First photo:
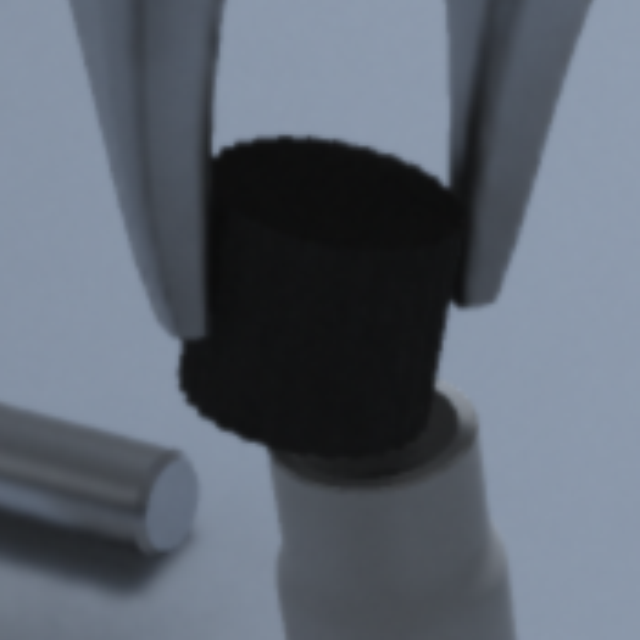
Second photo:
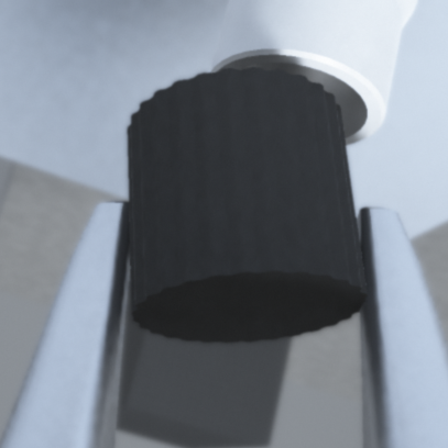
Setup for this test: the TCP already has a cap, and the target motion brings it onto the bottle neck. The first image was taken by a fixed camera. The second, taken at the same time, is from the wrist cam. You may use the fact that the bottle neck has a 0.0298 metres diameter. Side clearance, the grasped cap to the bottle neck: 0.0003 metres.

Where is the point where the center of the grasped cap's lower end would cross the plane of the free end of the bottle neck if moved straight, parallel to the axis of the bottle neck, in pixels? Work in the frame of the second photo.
(243, 92)
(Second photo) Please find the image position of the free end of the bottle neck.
(293, 106)
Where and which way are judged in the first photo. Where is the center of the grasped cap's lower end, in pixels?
(304, 396)
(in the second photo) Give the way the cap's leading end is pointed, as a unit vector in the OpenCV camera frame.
[-0.04, -0.93, 0.37]
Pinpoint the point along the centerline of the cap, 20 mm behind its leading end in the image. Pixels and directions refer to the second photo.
(242, 243)
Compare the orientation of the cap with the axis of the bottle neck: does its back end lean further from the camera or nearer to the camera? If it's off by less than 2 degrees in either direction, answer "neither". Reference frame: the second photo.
nearer
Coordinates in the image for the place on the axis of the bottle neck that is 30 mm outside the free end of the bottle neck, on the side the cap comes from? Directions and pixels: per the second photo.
(254, 273)
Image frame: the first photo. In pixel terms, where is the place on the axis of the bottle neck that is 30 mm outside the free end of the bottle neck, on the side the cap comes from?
(345, 245)
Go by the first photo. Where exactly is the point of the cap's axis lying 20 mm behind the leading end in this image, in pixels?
(324, 266)
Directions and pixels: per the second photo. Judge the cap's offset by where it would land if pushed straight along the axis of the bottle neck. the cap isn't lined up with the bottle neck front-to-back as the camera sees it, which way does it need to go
back, away from the camera
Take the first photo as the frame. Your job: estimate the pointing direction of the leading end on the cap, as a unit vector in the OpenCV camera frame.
[-0.25, 0.81, 0.54]
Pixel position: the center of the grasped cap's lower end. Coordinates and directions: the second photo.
(233, 130)
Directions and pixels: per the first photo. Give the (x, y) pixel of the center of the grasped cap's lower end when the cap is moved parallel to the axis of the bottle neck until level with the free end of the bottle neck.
(311, 438)
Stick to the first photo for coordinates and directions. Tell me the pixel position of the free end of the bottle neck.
(371, 426)
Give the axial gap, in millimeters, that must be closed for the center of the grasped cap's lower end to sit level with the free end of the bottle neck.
7 mm
